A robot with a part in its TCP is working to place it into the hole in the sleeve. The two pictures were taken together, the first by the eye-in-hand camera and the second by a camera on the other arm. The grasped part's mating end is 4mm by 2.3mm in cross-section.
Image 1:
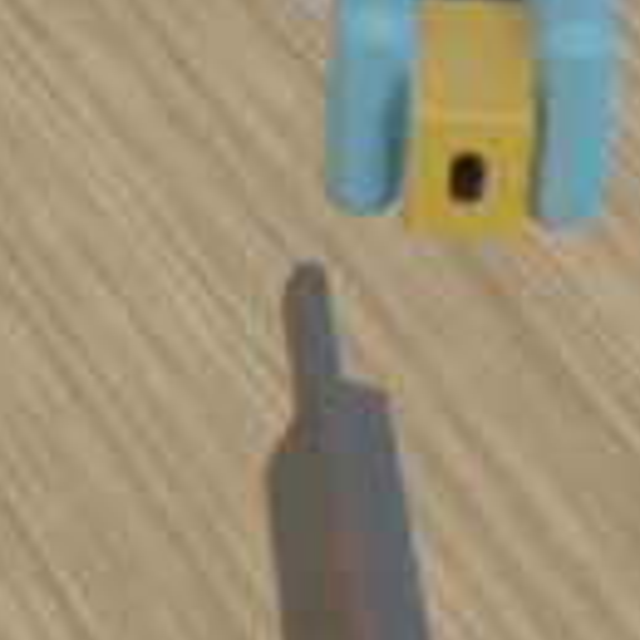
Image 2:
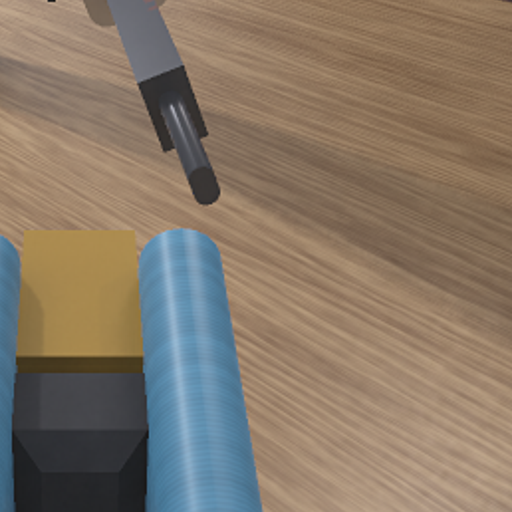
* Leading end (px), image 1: (303, 285)
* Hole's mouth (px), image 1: (466, 178)
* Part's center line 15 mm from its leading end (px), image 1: (325, 439)
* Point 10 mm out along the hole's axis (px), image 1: (469, 265)
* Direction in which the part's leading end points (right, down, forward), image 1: [-0.07, -0.44, 0.89]
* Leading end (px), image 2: (204, 186)
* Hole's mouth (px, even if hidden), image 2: (79, 283)
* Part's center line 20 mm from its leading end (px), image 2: (162, 82)
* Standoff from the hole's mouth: 13.7 mm
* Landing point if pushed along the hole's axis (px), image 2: (219, 279)
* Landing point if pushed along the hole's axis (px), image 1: (310, 164)
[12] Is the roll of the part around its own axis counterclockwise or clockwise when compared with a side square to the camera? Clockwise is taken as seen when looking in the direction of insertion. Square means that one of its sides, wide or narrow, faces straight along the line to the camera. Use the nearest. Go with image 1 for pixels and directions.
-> Clockwise
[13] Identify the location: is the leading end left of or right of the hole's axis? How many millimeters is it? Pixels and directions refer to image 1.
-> 10.3 mm left
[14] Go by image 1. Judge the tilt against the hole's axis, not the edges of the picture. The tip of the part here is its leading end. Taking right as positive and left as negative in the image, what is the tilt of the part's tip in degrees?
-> -7°
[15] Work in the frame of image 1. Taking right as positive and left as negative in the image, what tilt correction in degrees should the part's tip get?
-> 7°
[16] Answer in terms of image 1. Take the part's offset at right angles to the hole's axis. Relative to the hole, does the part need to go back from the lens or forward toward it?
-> Back from the lens, 0.8 mm.
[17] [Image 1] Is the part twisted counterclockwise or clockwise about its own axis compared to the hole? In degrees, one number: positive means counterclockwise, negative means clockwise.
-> -20
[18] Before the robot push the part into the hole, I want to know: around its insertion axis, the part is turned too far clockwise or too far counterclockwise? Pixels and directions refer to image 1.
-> Too far clockwise
